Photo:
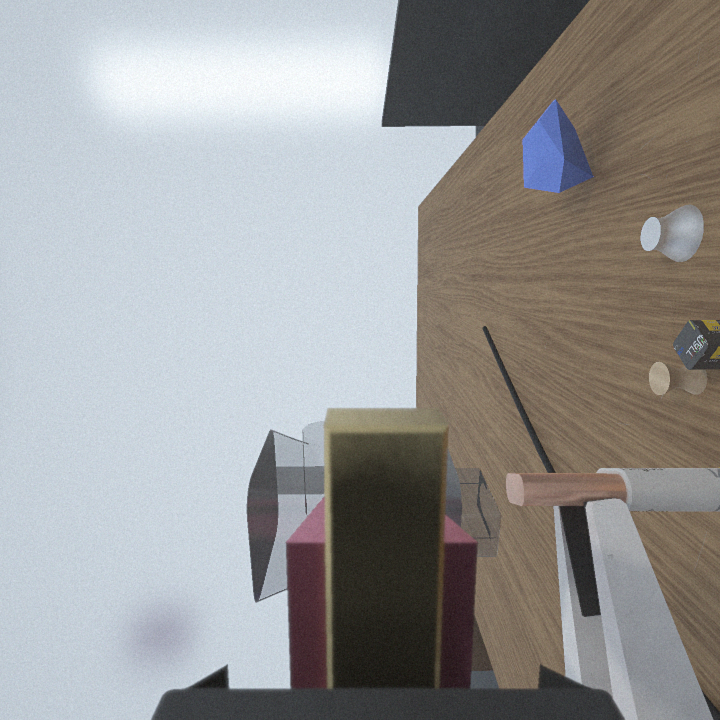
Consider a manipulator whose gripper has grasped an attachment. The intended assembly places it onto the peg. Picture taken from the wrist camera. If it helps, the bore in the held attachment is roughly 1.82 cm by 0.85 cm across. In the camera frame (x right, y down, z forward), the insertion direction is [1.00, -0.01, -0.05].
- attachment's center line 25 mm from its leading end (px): [395, 509]
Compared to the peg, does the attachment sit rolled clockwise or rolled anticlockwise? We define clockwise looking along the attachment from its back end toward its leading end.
clockwise
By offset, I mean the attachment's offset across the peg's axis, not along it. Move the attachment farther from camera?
No
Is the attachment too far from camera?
Yes
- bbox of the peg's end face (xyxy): [505, 473, 524, 505]
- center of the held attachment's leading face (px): [487, 509]
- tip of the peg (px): [514, 488]
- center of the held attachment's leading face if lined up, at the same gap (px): [489, 488]
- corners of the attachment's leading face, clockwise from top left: [479, 466], [502, 514], [497, 558], [476, 505]
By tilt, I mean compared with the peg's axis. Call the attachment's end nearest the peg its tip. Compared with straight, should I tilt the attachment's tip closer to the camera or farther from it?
Closer to the camera.
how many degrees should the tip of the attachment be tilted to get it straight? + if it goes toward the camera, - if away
+3°
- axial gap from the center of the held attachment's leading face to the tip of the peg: 6.4 mm
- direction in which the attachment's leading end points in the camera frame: [1.00, 0.00, 0.00]
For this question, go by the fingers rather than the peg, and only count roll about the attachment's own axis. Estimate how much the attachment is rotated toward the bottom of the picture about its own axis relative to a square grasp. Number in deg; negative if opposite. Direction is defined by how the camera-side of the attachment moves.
7
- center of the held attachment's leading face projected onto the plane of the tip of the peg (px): [512, 509]
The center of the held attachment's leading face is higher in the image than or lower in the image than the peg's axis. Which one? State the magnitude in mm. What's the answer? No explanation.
5.3 mm lower
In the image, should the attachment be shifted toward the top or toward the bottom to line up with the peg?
Toward the top
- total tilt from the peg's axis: 3°
